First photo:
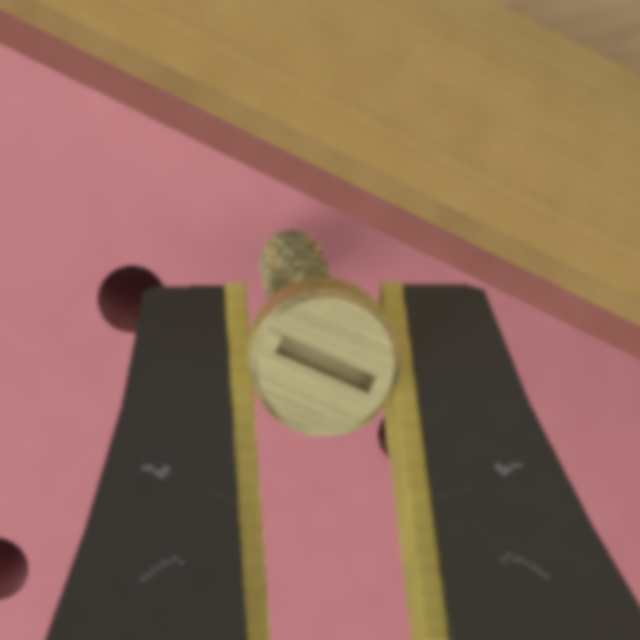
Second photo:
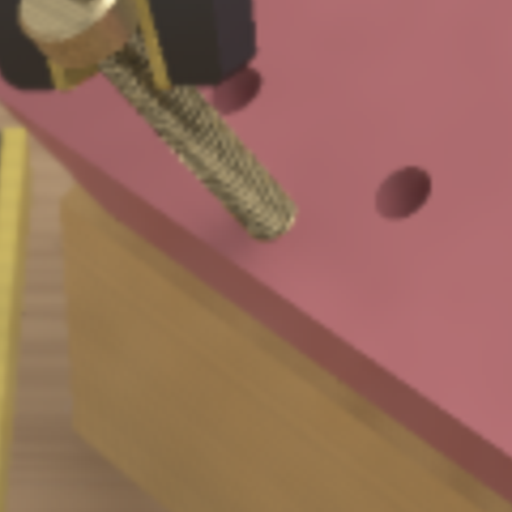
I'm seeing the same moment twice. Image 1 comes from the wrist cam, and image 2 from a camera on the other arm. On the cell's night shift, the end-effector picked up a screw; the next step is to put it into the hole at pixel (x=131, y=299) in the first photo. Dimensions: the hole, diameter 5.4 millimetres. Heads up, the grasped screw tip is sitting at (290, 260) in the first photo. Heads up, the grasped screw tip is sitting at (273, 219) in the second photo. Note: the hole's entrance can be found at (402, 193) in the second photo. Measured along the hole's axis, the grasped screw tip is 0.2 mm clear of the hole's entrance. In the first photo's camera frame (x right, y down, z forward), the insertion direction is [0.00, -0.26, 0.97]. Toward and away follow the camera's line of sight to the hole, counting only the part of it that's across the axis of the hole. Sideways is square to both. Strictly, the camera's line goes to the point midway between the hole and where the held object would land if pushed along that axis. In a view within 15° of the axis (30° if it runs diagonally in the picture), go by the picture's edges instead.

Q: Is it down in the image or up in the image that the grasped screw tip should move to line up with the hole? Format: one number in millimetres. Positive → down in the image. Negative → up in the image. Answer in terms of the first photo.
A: +3.1

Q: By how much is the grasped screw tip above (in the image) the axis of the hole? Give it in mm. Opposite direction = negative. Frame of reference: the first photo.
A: +3.1

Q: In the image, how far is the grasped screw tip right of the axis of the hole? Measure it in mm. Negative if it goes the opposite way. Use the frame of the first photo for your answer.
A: +12.2

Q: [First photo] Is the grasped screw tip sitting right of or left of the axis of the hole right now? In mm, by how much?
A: 12.2 mm right

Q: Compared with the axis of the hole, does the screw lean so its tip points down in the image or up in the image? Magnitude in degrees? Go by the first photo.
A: 0.5° down

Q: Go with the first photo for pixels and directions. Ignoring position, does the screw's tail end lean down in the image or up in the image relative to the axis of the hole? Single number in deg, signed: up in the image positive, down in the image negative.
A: +0.5
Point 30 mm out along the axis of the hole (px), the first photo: (136, 400)
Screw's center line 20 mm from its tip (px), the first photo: (309, 316)
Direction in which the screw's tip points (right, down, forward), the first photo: [0.01, -0.25, 0.97]
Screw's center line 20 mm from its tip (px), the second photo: (157, 89)
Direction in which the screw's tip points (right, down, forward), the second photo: [0.46, 0.52, 0.72]
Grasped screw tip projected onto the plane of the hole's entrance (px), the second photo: (274, 220)
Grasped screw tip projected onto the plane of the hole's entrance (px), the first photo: (290, 259)

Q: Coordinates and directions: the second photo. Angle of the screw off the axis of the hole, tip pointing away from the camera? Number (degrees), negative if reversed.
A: +0.9
